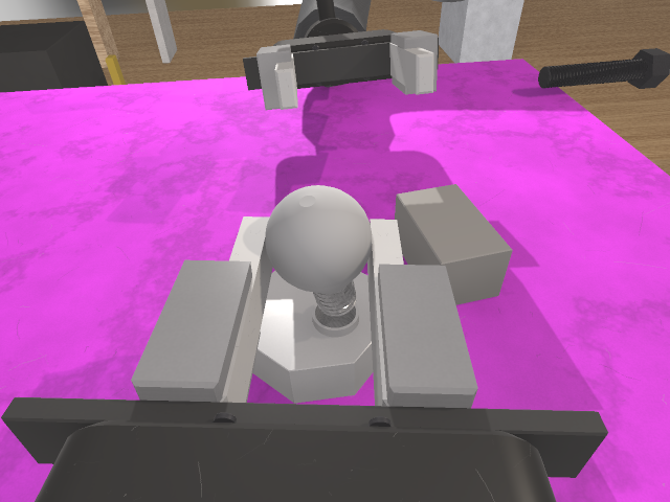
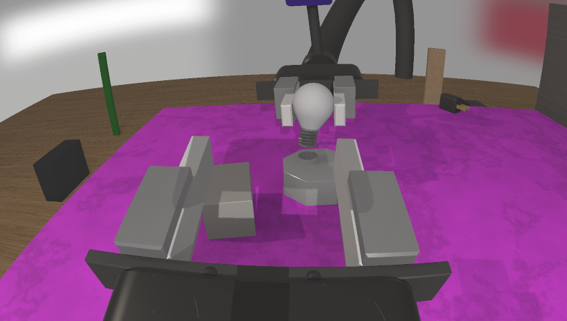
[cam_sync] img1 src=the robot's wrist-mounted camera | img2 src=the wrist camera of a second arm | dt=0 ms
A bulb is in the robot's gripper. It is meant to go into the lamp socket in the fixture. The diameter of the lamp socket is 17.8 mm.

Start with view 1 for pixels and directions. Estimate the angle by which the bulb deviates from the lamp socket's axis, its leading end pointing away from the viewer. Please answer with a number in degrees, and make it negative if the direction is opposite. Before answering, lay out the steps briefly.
If it were straight, the bulb would be seen about 43° from end-on
It's seen about 35° from end-on
Its rear end leans 43 - 35 = 8° toward the viewer, so its leading end points away from the viewer
=> 8

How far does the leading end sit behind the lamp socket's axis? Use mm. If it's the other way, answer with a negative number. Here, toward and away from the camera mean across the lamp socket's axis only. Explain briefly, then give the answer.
View 1: leading end at (337, 300), lamp socket at (335, 311)
View 2: leading end at (306, 145), lamp socket at (307, 155)
Let g be the gap along the axis, d the offset away from view 1's camera, and s the offset to the right in view 1
s ≈ 0.9 mm
In view 1 it looks 4.8 mm out along the axis: 0.66 g + 0.75 d = 4.8
In view 2 it looks 9.2 mm out along the axis: 0.9 g - 0.44 d + 0.01 s = 9.2
Solving: g = 9.3 mm, d = -1.8 mm
=> -1.8

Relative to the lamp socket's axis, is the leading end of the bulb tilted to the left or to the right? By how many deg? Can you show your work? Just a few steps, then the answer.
Leading end at (337, 300)
50 mm back along its center line: (312, 216)
If it were straight, that would be at (333, 200)
The difference has a component of 21.3 px to the left
At about 2.98 px/mm, that's 21.3 / 2.98 = 7.1 mm
Its rear end leans asin(7.1 / 50) = 8° that way, so its leading end points to the right
=> 8 deg right

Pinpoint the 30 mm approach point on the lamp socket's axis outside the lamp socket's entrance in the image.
(333, 260)

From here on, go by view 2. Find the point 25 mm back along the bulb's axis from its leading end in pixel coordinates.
(311, 118)

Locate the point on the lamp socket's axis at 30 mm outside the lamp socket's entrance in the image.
(307, 124)

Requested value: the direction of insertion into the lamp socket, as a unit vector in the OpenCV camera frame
[0.03, 0.89, 0.45]

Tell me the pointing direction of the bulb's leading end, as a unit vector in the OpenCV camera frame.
[-0.13, 0.94, 0.32]

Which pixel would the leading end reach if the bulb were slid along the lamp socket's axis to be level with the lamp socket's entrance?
(306, 154)

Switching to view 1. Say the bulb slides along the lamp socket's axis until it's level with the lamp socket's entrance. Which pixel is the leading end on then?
(337, 314)

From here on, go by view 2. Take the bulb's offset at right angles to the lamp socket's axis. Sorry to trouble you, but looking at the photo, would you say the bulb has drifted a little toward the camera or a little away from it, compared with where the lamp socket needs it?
away

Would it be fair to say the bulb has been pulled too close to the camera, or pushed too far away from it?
pushed
